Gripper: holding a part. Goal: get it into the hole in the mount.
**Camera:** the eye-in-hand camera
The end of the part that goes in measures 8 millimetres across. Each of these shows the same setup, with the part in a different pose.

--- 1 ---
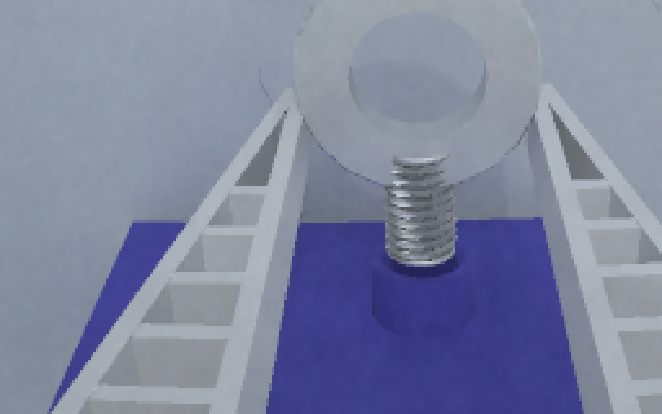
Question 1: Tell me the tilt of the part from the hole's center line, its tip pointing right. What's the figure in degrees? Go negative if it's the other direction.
0
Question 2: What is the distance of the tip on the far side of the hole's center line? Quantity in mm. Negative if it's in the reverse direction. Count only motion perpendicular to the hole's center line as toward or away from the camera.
-6.8
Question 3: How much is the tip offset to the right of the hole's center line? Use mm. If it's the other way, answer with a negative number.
-0.3
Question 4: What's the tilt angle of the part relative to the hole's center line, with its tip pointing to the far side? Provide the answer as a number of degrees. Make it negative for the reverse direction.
0
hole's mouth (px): (423, 256)
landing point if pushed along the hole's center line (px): (421, 285)
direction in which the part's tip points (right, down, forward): [0.01, 0.96, 0.28]

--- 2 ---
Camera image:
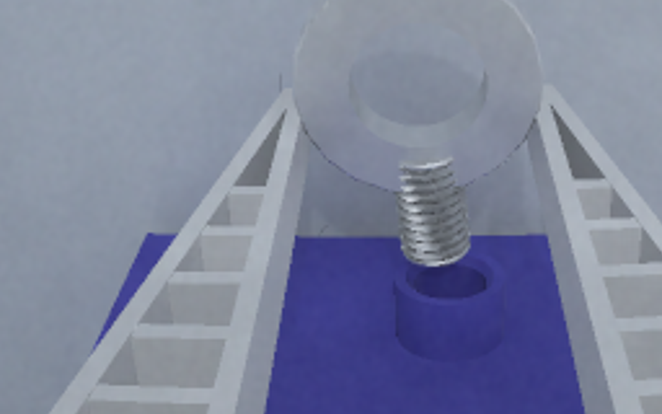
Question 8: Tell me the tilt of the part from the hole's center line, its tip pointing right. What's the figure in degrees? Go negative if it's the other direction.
5
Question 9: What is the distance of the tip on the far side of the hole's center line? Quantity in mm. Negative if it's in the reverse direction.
1.4
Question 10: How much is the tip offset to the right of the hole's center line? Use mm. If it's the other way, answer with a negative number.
-1.5
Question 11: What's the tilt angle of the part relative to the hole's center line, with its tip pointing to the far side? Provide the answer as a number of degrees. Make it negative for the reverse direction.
5
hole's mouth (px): (450, 275)
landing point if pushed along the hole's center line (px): (436, 269)
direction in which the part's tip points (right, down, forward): [0.09, 0.93, 0.36]

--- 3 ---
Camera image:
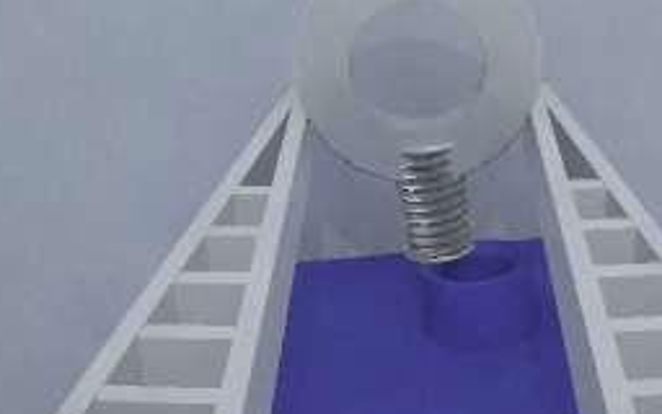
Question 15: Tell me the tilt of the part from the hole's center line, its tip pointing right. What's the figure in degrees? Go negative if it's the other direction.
0
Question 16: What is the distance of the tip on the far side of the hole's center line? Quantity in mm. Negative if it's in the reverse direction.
4.1
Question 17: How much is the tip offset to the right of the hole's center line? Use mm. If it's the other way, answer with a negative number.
-3.9
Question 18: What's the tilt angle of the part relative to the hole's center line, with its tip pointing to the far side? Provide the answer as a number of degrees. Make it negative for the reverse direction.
0
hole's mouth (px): (476, 262)
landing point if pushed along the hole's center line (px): (439, 251)
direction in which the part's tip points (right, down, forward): [0.11, 0.98, 0.17]

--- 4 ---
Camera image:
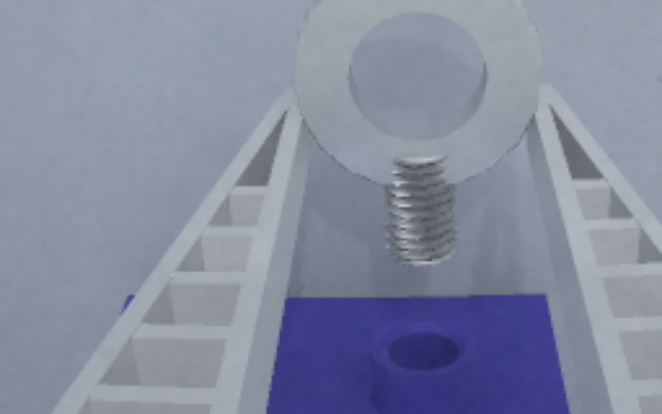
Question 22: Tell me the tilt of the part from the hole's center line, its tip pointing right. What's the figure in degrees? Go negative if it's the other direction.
0
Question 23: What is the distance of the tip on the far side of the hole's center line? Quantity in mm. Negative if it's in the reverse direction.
0.0
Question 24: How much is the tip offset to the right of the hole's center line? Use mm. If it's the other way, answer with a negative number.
0.0
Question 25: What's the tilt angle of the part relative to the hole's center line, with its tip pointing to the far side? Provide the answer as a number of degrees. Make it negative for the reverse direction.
0
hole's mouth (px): (422, 345)
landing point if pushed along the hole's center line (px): (422, 345)
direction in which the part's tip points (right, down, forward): [0.01, 0.96, 0.28]

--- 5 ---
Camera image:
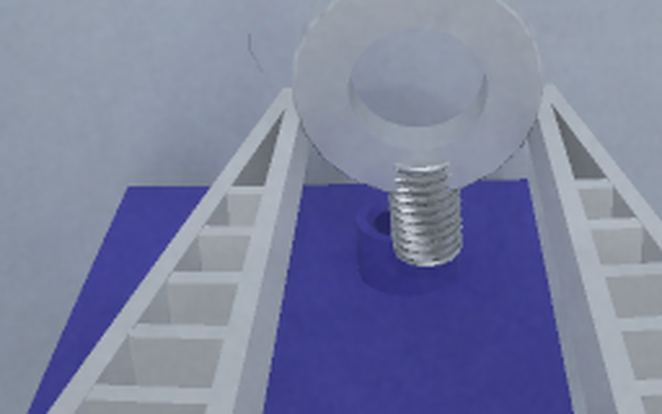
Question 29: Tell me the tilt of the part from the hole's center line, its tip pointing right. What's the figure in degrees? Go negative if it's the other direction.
2
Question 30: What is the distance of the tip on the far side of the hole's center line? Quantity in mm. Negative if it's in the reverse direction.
-11.0
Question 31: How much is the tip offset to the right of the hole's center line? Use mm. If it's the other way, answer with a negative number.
2.3
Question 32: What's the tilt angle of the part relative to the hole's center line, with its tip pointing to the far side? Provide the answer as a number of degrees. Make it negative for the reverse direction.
5
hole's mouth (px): (407, 216)
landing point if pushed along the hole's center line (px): (428, 263)
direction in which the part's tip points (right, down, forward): [0.05, 0.92, 0.40]

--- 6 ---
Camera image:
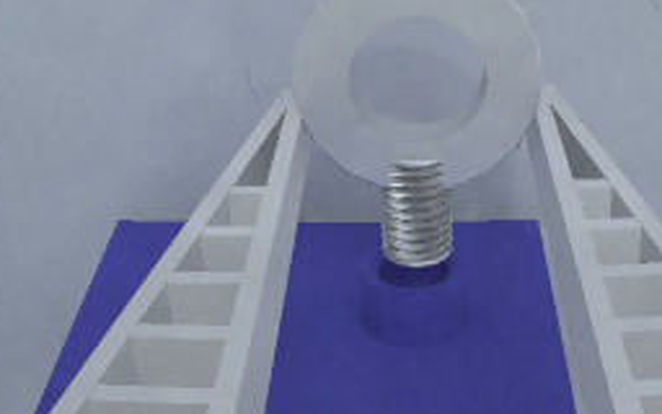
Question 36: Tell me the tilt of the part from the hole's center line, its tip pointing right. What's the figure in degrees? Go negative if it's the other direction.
-1
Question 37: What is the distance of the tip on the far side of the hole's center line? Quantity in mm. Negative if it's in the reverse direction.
-2.8
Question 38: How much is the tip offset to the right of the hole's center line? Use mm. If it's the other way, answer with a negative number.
0.4
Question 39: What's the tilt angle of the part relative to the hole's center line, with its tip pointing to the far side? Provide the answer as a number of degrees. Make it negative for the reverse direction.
0
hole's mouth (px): (413, 264)
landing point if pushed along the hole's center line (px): (417, 277)
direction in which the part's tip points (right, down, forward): [0.00, 0.95, 0.32]

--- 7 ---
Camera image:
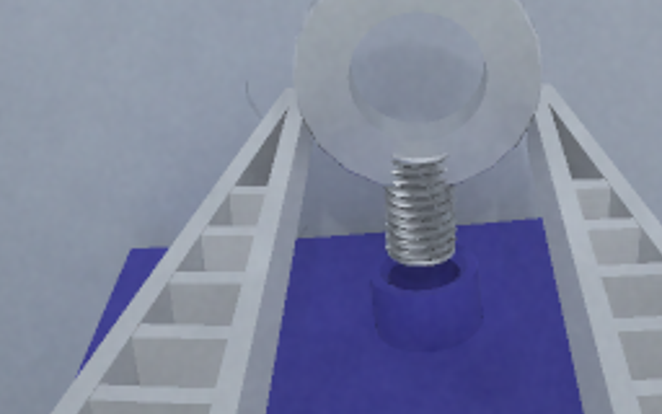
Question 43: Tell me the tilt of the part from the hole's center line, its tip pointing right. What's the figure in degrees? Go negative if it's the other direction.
-4
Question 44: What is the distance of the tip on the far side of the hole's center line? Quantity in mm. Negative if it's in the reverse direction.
-1.5
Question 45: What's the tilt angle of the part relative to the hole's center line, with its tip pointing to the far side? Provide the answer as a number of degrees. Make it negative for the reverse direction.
0
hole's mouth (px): (423, 267)
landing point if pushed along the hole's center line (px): (423, 273)
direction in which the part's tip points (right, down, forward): [0.01, 0.96, 0.28]

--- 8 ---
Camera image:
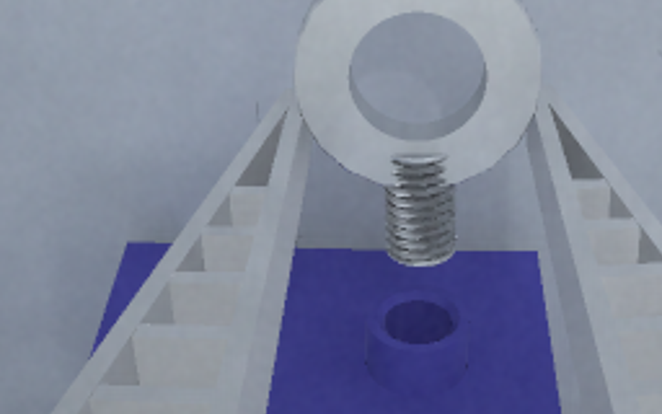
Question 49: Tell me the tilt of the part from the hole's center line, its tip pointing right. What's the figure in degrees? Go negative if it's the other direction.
2
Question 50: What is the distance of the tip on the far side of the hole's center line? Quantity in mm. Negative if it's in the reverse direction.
-3.2
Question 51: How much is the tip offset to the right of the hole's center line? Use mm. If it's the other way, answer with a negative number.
0.1
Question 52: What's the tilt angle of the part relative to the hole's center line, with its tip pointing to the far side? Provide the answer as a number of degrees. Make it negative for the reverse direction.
-8
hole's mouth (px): (418, 316)
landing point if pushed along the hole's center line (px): (418, 334)
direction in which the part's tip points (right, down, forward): [0.01, 0.96, 0.28]
